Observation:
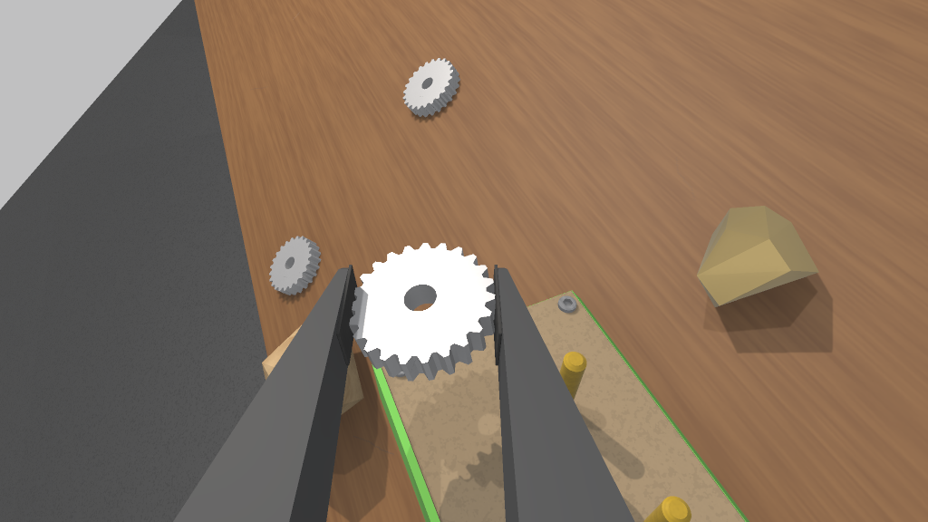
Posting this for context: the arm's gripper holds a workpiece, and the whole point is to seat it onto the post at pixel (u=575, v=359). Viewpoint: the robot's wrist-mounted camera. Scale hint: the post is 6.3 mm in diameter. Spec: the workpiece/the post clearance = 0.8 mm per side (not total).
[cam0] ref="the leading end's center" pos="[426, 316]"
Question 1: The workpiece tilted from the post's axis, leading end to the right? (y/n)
Yes
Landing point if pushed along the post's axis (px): [429, 351]
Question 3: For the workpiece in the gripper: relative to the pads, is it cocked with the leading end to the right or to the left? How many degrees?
Right, 8°
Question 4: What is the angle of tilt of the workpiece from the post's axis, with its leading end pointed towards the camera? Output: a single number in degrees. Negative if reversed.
-2
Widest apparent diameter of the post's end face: 15 px
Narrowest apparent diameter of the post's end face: 12 px
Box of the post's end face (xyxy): [568, 353, 583, 365]
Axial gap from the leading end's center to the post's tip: 16 mm
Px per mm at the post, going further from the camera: 3.2
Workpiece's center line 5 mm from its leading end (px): [422, 304]
